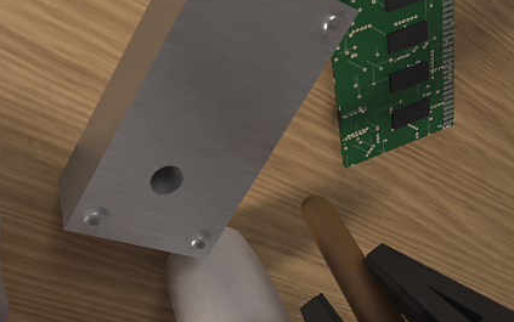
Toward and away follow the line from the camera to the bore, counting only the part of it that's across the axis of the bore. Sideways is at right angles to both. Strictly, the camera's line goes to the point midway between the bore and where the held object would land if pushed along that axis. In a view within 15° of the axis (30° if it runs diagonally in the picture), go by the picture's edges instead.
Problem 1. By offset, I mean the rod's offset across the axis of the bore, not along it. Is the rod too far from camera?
Yes
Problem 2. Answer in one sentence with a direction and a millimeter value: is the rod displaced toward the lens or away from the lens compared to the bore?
It is displaced 26.3 mm away from the lens.
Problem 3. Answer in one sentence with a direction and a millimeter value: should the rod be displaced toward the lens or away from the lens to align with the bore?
It should be displaced 26.3 mm toward the lens.
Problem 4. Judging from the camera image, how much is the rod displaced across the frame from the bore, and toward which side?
28.1 mm toward the right
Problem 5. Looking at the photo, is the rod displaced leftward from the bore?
No
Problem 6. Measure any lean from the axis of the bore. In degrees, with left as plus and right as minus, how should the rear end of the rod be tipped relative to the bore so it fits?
-8.0°
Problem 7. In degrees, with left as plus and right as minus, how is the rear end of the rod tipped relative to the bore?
+8.0°
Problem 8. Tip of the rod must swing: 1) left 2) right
1
